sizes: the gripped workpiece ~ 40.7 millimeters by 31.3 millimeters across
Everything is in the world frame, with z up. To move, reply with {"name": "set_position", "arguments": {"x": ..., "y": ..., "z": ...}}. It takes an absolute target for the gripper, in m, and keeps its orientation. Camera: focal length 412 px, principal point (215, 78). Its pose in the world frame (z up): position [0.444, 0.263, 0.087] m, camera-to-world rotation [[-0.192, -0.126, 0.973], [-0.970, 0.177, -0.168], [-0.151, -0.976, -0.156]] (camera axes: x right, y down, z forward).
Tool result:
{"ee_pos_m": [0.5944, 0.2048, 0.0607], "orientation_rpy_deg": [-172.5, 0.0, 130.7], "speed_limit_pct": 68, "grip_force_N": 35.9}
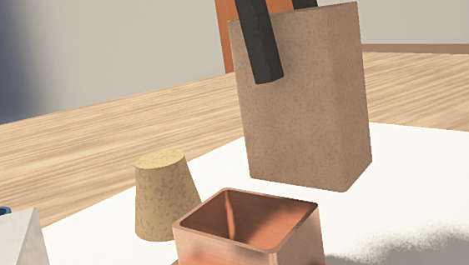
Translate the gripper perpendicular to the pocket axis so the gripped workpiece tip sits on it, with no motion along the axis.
{"name": "set_position", "arguments": {"x": 0.5888, "y": 0.2354, "z": 0.0607}}
